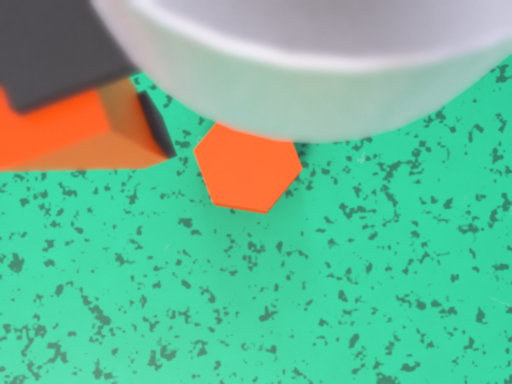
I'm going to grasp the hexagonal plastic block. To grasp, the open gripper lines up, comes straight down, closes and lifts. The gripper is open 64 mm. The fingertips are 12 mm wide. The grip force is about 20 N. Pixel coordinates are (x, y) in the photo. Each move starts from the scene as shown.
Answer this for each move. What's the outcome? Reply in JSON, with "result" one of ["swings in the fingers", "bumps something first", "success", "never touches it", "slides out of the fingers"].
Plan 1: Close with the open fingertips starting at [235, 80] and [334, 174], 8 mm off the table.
{"result": "slides out of the fingers"}
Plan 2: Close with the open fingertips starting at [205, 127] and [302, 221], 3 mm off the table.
{"result": "success"}
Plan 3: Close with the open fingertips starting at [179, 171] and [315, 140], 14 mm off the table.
{"result": "success"}
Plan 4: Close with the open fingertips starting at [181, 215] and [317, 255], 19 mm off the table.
{"result": "never touches it"}
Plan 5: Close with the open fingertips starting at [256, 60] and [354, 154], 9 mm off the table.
{"result": "never touches it"}
